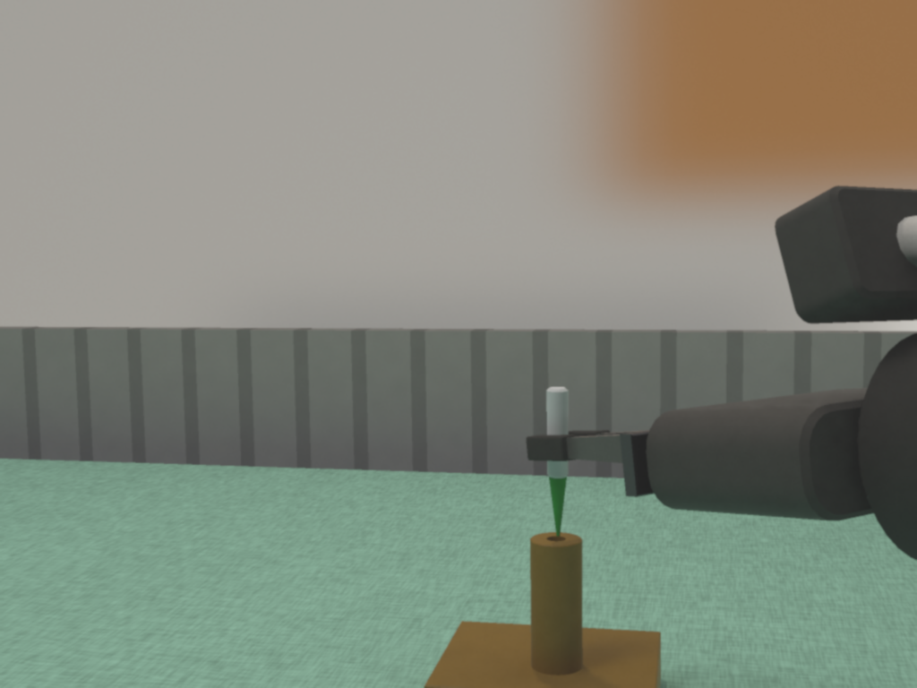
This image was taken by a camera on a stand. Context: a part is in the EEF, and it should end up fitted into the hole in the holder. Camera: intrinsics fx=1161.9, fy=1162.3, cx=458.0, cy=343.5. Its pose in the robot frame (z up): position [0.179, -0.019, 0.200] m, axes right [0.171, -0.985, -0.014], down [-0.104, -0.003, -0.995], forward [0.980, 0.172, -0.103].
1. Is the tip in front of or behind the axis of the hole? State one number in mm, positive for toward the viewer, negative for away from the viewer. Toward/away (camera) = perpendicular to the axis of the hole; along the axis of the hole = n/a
1
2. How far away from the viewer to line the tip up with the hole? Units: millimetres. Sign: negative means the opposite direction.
1
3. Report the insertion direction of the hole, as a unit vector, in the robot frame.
[0.00, 0.00, -1.00]
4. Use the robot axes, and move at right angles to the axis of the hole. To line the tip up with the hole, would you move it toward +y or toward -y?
+y
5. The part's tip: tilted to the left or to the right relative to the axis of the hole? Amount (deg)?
0 deg
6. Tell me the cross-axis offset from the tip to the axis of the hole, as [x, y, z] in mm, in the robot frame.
[1.3, 0.9, 0.0]
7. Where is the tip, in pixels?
[558, 535]
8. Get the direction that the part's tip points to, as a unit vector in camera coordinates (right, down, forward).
[0.01, 0.99, 0.10]
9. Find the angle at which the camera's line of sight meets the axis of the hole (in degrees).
75
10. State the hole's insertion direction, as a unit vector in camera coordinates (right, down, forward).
[0.01, 0.99, 0.10]
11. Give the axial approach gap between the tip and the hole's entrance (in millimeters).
2
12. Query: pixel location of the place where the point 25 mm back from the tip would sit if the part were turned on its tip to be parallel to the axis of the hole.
[557, 473]
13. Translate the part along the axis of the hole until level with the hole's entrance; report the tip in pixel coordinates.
[558, 539]
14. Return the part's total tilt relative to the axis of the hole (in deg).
0
